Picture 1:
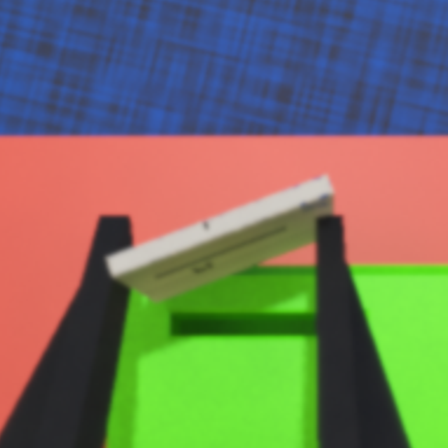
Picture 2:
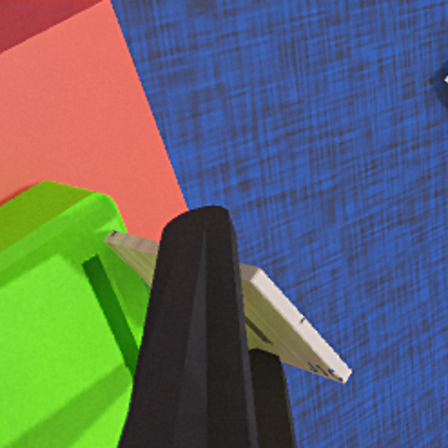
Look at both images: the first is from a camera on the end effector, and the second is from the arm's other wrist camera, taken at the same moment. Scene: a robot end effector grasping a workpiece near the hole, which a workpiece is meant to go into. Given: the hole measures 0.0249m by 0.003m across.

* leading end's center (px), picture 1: (242,261)
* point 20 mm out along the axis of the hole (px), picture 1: (261,312)
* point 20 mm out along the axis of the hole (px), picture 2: (208,363)
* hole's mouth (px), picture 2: (122,328)
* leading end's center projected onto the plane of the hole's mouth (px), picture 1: (242,262)

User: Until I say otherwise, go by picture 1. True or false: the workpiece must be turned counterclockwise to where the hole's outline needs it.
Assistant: False

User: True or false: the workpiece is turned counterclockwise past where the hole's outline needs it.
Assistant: True
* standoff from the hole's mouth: 0 mm
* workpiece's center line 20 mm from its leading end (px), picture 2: (243,310)

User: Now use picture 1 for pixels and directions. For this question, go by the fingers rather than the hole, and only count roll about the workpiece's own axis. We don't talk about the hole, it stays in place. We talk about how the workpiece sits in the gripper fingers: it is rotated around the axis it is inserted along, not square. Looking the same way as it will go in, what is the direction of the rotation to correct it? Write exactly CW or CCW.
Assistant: CW

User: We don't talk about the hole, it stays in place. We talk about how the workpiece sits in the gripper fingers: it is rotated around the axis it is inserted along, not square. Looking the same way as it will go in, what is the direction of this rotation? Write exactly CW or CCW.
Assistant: CCW
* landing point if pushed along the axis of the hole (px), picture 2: (154,282)
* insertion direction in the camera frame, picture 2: [-0.67, -0.19, 0.72]

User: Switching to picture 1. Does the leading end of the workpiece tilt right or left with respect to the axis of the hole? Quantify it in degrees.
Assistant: 1° right
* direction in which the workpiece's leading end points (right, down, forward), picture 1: [0.02, 0.11, 0.99]
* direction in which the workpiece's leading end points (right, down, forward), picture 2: [-0.67, -0.17, 0.72]
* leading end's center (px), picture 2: (155,282)
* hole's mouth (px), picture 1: (267,324)

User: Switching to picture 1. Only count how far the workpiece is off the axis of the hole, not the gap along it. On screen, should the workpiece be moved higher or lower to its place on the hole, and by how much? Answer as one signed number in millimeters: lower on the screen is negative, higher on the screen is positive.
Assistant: -8 mm

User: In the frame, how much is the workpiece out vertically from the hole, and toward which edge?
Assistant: 8 mm, toward the top edge
